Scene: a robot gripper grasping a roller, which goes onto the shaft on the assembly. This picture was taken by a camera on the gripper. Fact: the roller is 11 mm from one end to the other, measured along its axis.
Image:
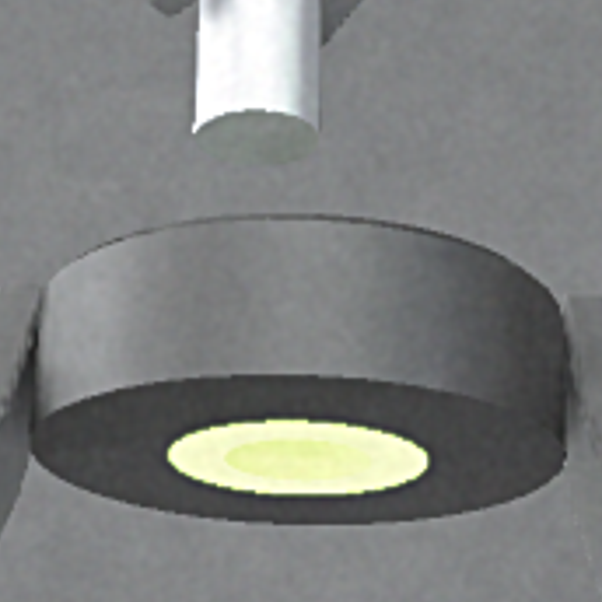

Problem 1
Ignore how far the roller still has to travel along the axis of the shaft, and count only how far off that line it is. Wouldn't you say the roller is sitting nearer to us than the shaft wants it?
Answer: Yes

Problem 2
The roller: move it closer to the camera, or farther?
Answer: Farther

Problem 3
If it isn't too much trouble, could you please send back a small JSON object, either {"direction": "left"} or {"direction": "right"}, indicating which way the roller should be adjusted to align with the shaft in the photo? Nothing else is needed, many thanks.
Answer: {"direction": "left"}

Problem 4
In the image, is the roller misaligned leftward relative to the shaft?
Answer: No
